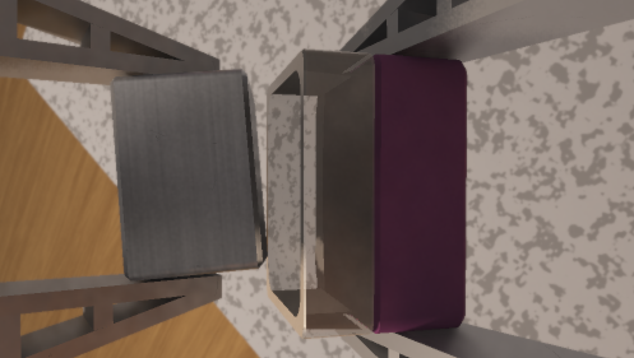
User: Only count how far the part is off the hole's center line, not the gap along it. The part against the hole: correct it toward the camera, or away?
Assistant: toward the camera

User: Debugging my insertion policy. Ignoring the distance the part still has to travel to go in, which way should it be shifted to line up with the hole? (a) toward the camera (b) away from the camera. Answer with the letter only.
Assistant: a

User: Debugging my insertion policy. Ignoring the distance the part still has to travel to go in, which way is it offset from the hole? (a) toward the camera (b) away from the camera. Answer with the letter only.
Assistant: b

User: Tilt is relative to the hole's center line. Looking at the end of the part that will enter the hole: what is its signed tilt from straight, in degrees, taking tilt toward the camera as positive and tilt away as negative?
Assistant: 10°

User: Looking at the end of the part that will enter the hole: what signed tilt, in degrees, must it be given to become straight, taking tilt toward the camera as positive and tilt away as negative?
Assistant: -10°

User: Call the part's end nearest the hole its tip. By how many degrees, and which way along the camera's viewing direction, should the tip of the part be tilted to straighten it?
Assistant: 10° away from the camera

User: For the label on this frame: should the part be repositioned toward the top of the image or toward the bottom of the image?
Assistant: Bottom

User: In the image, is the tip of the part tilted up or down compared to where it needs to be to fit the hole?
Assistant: up
